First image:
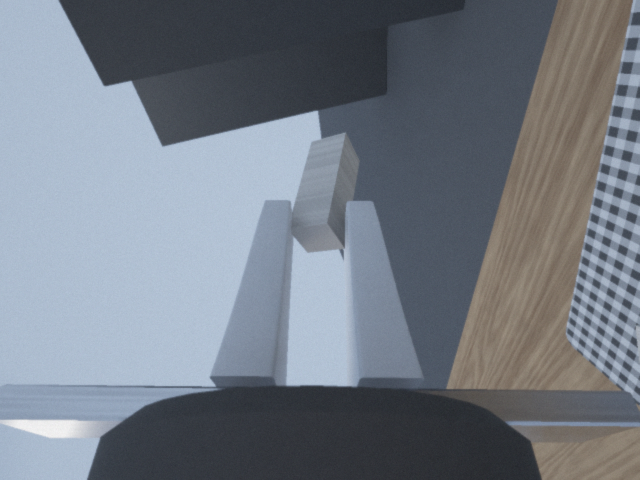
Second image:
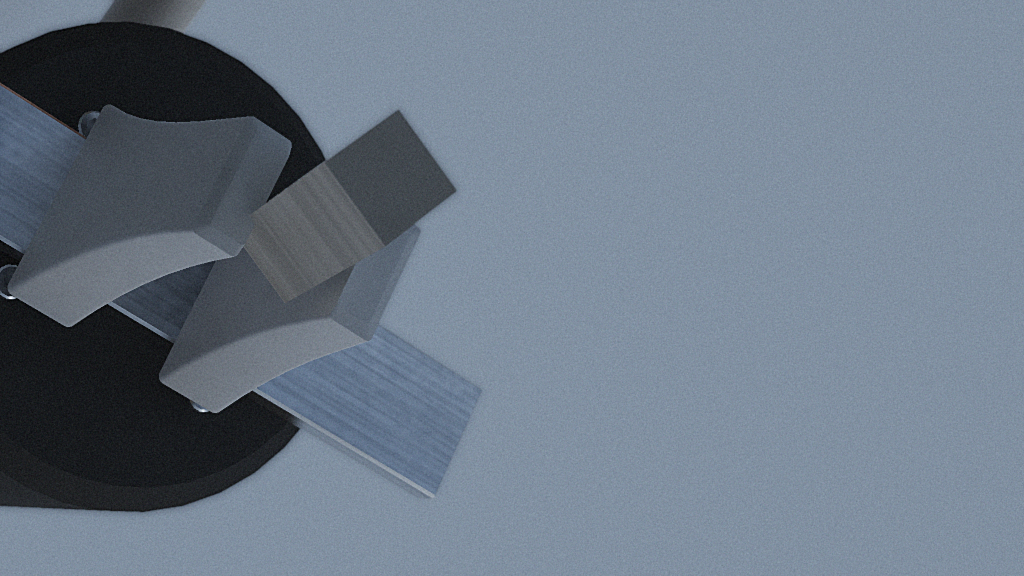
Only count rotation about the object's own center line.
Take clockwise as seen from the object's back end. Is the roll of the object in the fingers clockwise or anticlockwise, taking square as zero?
anticlockwise
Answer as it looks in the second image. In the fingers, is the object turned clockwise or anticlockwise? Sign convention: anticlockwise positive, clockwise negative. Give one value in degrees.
-26
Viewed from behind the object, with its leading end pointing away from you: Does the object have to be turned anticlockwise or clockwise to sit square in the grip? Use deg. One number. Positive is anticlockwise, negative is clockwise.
-26
